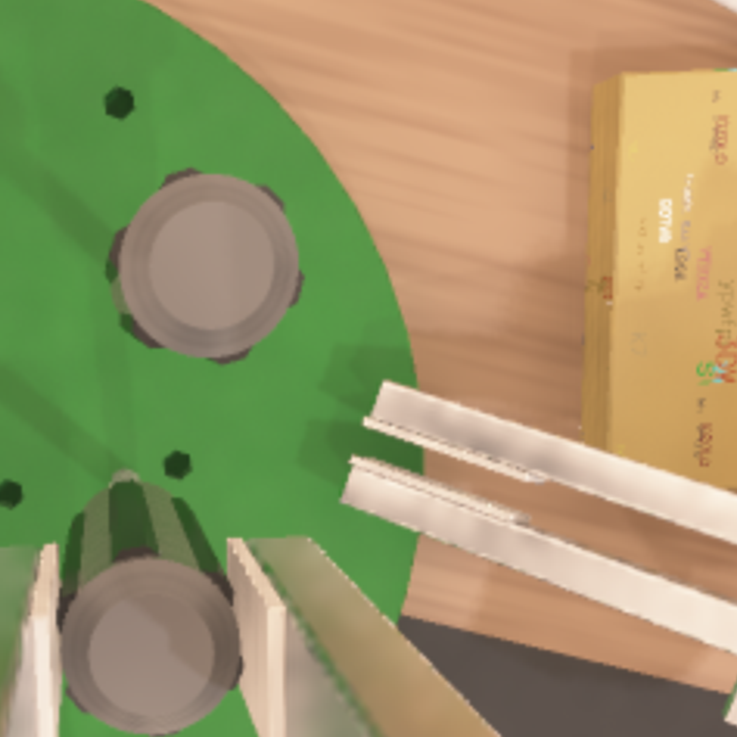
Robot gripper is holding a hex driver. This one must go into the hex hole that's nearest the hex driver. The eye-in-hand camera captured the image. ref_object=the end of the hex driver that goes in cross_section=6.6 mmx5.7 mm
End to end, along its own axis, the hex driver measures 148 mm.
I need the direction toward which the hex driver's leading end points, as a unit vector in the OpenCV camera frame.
[-0.01, -0.17, 0.98]

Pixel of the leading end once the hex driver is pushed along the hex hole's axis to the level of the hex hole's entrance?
[124, 481]

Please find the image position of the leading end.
[124, 482]

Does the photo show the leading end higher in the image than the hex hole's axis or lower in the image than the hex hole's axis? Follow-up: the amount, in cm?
0.4 cm lower

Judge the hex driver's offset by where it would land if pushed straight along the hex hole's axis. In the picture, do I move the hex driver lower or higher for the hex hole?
Move it higher in the picture.

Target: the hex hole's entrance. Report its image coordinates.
[177, 465]

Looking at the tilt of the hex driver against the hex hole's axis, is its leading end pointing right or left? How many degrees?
0.5 degrees right

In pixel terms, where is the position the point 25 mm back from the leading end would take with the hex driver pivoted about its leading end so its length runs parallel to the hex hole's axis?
[128, 499]

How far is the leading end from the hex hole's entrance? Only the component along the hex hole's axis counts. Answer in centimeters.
Hard to tell from nearly end-on: probably 0 to 0.5 cm. A side view would help.

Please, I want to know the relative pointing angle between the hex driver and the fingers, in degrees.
1.2

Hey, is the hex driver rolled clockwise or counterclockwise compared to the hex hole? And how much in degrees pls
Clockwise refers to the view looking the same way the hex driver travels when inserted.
7.9 degrees clockwise

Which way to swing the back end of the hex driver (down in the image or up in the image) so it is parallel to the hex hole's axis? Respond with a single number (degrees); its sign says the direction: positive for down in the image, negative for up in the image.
+1.1
